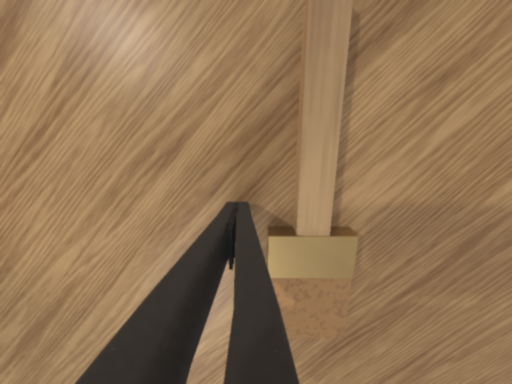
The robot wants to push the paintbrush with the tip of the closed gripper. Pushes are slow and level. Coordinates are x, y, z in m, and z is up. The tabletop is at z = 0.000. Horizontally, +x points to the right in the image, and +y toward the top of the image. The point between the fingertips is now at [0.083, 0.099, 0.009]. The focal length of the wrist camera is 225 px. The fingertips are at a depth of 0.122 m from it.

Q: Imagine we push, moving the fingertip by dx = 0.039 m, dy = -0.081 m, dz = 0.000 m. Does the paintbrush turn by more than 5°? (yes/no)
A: yes

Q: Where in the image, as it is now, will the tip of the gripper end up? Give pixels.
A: [301, 334]

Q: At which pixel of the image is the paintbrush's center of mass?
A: [310, 229]

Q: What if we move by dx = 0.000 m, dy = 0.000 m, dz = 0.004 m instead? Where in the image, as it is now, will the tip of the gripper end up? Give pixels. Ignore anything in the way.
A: [237, 219]
